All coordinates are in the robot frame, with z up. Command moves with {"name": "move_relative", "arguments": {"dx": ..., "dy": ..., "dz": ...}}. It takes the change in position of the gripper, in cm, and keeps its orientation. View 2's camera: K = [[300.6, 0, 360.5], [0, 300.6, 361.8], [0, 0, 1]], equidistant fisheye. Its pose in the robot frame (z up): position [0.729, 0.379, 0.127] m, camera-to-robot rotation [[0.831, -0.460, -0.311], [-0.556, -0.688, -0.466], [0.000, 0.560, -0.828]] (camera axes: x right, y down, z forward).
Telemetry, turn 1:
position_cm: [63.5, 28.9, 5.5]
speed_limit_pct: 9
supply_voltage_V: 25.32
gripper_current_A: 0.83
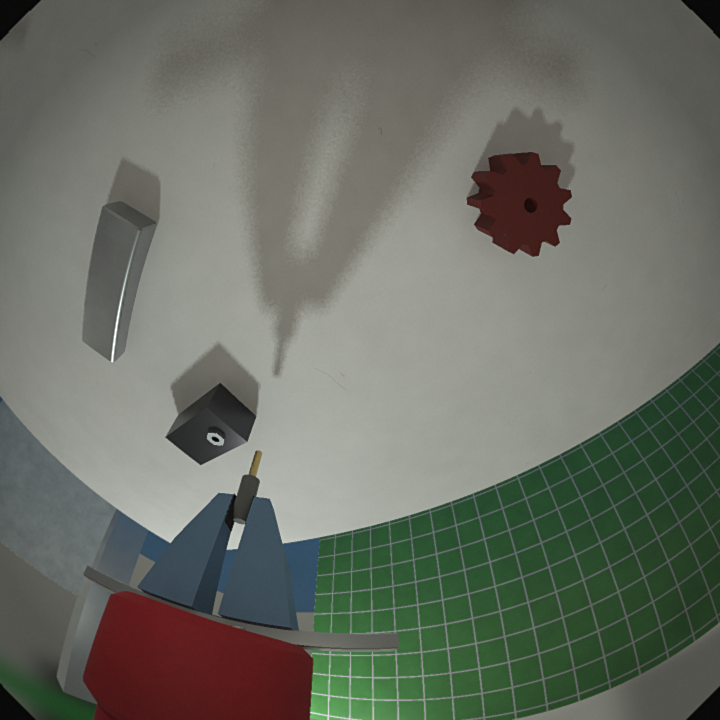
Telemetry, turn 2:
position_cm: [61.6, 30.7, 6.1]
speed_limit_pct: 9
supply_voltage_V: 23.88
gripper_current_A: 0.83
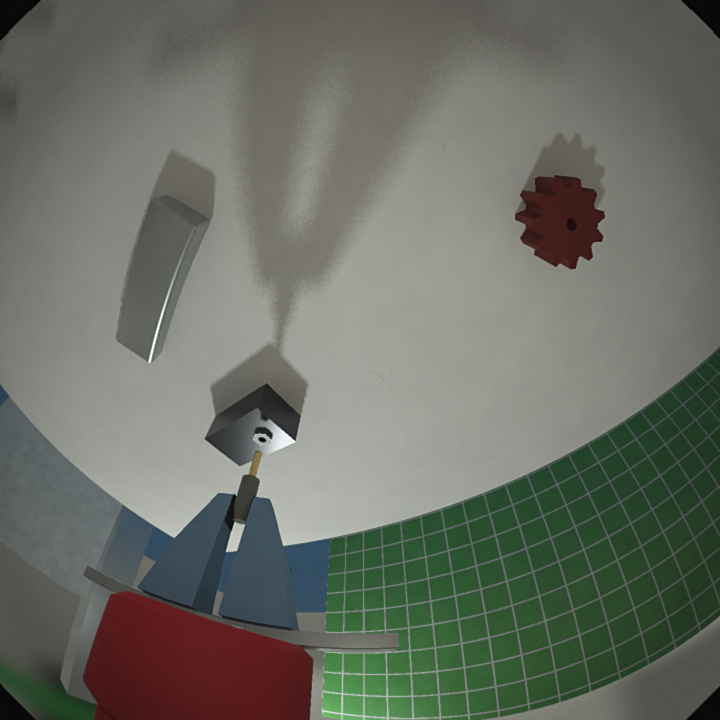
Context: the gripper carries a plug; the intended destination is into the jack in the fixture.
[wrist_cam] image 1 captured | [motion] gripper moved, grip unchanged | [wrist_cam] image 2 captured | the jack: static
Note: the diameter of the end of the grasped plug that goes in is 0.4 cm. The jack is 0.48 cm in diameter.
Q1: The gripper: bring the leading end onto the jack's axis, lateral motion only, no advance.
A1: {"name": "move_relative", "arguments": {"dx": 0.0, "dy": 0.0, "dz": 0.0}}

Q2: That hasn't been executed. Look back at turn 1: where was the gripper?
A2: [63.5, 28.9, 5.5]

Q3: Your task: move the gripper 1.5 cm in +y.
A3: {"name": "move_relative", "arguments": {"dx": 0.0, "dy": 1.5, "dz": 0.0}}
